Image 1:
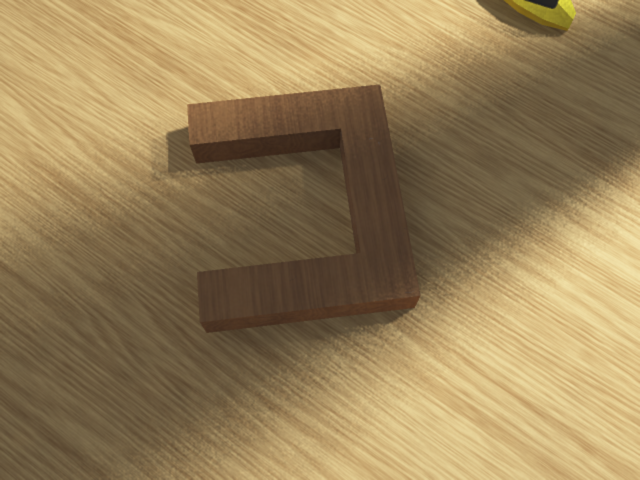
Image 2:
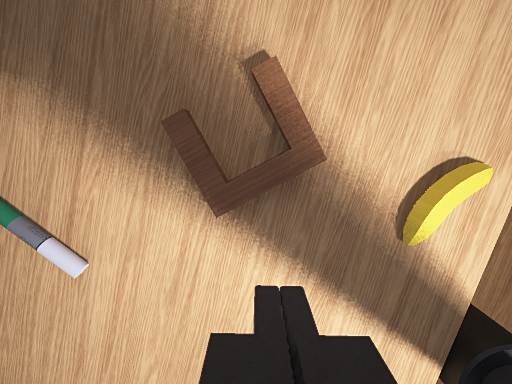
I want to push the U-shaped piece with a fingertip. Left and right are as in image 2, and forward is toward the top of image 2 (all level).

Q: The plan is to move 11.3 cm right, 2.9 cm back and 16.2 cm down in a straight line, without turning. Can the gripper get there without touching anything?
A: No
